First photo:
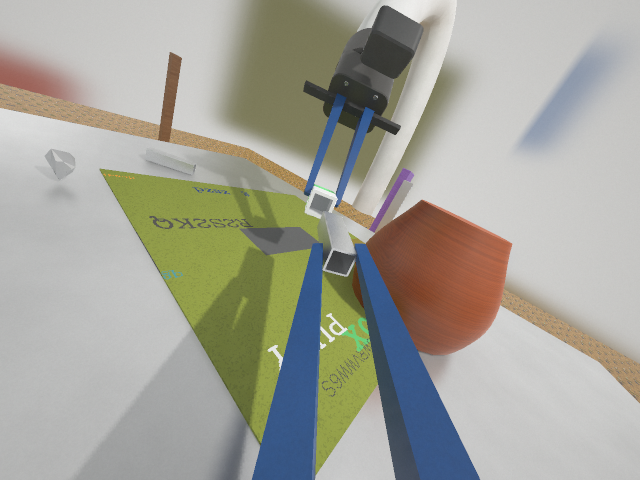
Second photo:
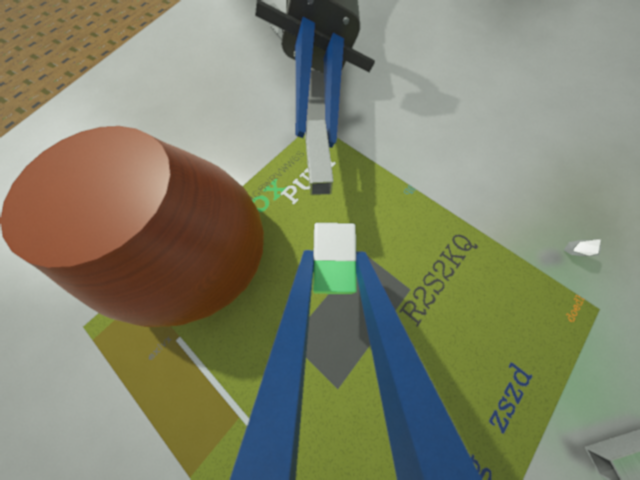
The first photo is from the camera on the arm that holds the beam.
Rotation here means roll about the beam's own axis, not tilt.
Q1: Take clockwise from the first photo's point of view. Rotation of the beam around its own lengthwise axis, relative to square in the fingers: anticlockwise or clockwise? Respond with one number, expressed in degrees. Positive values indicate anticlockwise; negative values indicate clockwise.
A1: -21
